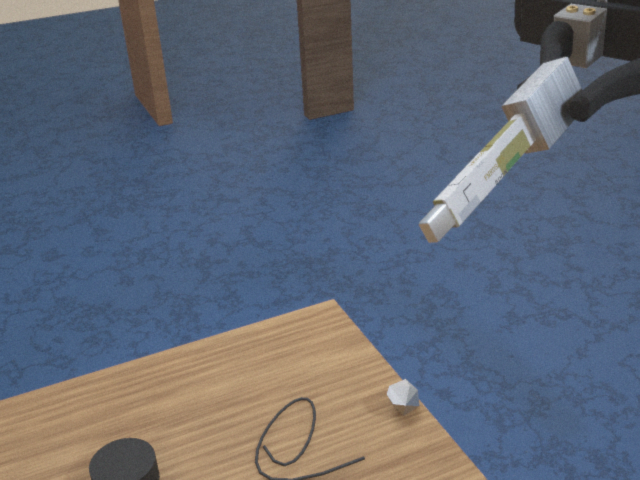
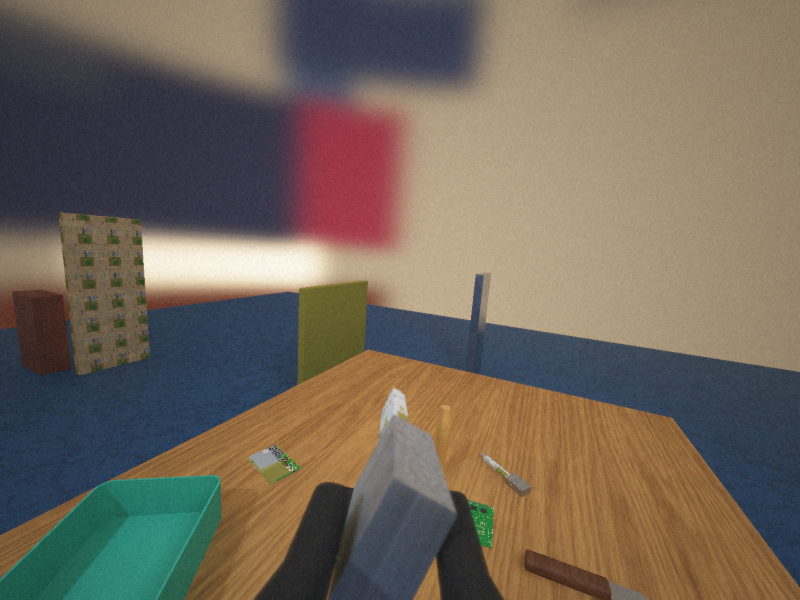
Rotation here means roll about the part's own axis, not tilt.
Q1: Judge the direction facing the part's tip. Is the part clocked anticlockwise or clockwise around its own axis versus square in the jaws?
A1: Anticlockwise
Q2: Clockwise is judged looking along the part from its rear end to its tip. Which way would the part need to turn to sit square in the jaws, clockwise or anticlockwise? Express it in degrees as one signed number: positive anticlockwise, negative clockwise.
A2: 25
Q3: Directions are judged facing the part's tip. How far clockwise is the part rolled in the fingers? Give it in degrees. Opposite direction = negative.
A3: -25
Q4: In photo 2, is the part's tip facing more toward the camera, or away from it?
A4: Away
